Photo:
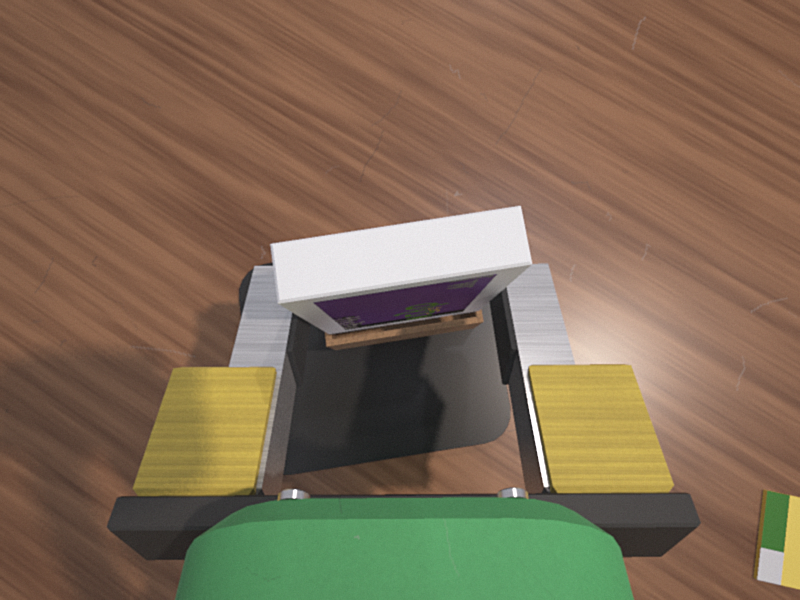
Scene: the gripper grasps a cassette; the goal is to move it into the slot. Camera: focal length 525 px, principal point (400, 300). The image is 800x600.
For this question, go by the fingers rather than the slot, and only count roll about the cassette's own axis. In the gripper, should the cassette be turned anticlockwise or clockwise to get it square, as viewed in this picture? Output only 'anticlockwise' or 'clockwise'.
clockwise
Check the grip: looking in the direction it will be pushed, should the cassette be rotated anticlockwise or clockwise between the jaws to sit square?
It should be rotated clockwise between the jaws.
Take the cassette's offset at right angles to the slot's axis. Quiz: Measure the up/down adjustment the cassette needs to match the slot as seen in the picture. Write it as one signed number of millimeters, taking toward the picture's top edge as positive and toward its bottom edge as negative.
+1 mm
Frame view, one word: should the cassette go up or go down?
up
